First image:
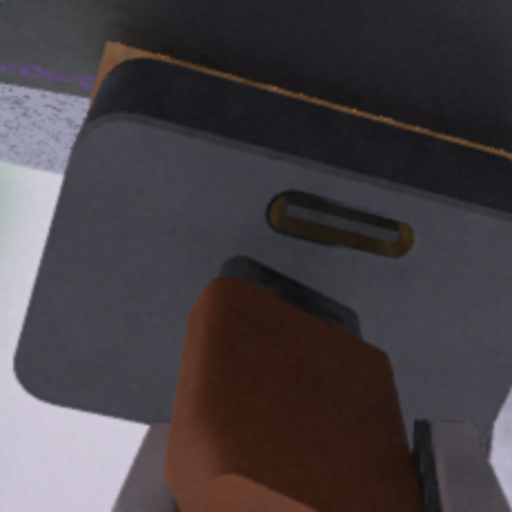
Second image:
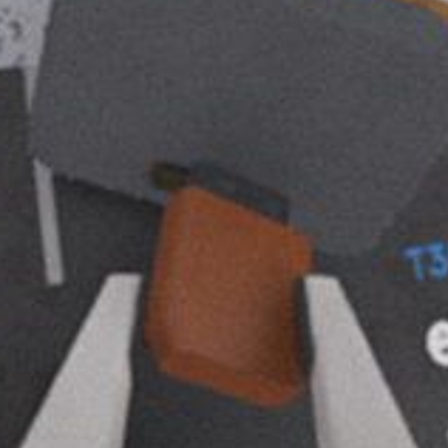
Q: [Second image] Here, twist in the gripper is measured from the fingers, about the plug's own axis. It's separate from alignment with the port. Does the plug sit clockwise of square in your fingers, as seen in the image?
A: Yes

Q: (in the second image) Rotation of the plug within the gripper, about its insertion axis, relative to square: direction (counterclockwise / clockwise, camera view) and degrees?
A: clockwise, 30°

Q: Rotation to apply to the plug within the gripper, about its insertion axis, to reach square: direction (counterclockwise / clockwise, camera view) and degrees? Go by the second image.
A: counterclockwise, 30°

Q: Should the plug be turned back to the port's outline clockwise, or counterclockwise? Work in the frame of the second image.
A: counterclockwise

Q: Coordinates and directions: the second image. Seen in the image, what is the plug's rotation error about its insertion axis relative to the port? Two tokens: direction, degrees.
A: clockwise 12

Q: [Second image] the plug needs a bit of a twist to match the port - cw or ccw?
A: ccw

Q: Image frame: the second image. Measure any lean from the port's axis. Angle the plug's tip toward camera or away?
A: away

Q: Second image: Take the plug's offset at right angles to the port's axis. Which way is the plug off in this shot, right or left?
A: It's off to the right.

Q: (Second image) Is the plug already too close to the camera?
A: Yes
